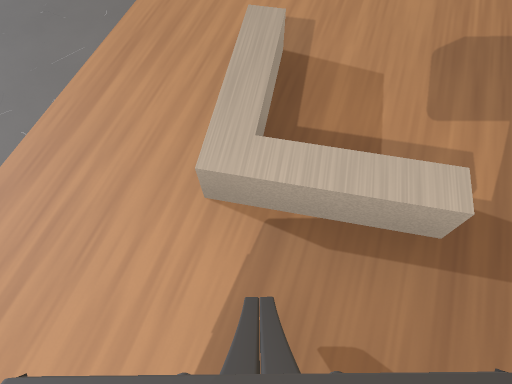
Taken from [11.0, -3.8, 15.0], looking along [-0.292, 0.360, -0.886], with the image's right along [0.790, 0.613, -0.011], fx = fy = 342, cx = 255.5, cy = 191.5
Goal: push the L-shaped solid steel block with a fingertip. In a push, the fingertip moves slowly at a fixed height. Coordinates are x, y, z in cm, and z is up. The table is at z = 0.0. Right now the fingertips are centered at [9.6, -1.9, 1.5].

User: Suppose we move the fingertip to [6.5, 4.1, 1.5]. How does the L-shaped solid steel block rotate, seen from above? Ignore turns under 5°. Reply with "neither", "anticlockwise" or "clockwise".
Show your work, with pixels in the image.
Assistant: The push goes from [259, 301] to [284, 155].
In the image, it goes mostly up.
The center of mass is at [290, 134].
The push's line passes through the center of mass.
Pushing up, through the center of mass, slides it with almost no turn.
Answer: neither

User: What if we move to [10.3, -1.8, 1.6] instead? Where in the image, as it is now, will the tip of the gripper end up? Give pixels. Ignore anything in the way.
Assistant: [276, 309]

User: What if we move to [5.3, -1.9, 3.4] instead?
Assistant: [168, 219]

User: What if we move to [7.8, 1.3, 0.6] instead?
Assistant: [270, 223]
